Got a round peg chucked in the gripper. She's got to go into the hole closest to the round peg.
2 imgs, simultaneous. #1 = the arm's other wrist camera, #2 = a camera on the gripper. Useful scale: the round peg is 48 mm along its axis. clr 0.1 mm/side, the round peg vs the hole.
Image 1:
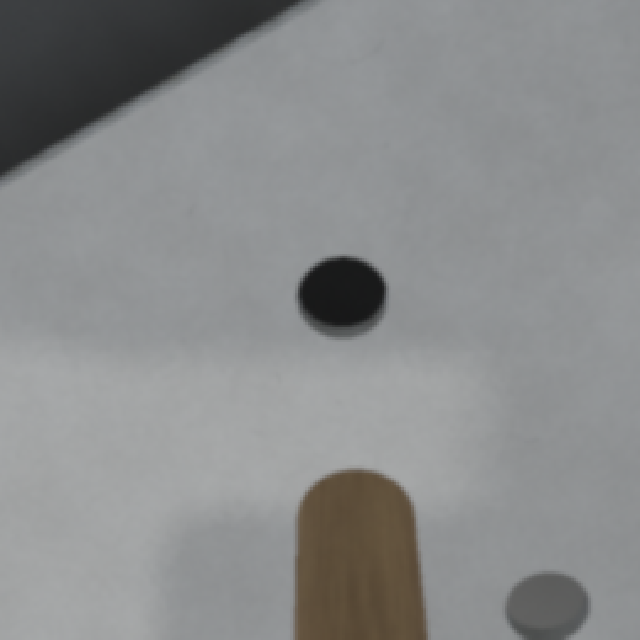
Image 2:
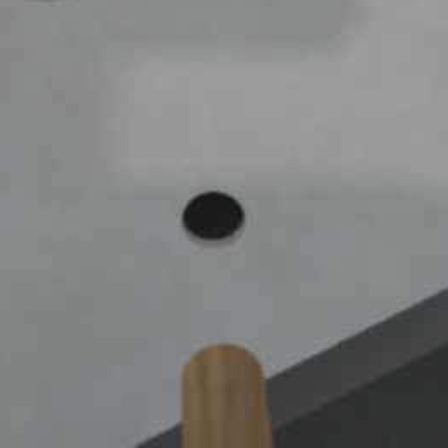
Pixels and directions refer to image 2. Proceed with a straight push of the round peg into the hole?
Yes. It's lined up and straight, so guide it straight in.

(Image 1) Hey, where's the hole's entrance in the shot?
(342, 297)

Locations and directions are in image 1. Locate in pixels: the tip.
(356, 520)

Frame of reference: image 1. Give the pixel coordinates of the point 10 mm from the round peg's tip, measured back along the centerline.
(360, 632)

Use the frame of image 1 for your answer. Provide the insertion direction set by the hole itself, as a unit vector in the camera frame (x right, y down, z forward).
[0.01, -0.30, 0.95]

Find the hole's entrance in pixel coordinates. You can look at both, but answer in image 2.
(213, 220)

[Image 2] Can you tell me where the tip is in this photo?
(222, 378)

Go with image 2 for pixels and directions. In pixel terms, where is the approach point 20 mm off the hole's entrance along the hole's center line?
(219, 318)

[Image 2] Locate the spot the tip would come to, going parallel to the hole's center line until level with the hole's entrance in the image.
(213, 219)

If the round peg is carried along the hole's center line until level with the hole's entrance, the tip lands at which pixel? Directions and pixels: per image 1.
(343, 298)

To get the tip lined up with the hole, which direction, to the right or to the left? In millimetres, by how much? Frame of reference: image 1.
0 mm
